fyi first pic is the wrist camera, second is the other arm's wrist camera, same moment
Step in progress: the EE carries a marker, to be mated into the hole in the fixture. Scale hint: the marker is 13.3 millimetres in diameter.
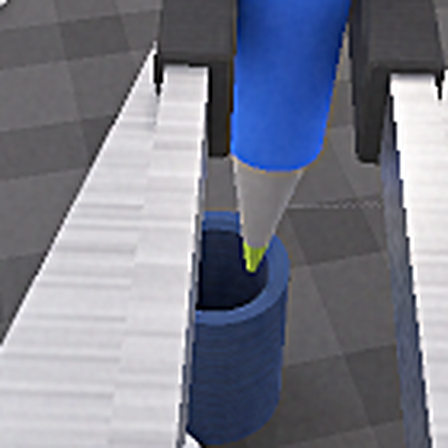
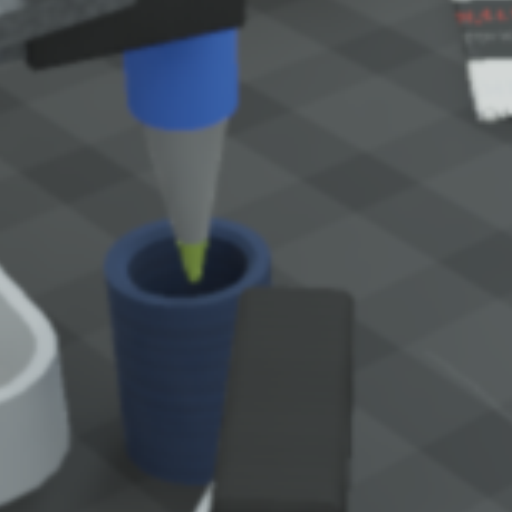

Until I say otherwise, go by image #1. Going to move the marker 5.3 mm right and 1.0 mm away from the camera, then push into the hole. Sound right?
Not yet. That move goes the wrong way. Swing the marker's back end 4 degrees left, pivoting on its bottom. Move the marker 5.3 mm left and 1.0 mm away from the camera. Then guide it straight in.
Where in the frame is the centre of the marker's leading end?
(251, 268)
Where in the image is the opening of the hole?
(215, 264)
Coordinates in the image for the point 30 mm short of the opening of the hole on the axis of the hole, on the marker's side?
(217, 111)
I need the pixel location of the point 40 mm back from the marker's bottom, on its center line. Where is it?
(285, 57)
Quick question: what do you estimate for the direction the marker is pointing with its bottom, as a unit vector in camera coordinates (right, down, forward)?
[-0.10, 0.78, 0.62]
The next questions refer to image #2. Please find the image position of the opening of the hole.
(187, 259)
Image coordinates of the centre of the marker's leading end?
(194, 277)
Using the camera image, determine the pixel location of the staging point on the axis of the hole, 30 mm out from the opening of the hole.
(168, 50)
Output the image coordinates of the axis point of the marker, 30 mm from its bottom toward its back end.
(181, 75)
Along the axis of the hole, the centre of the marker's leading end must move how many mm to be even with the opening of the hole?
0.6 mm
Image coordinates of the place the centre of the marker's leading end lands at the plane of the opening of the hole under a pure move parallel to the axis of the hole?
(194, 281)
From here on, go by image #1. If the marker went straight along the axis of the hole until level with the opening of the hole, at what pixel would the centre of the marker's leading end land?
(251, 270)
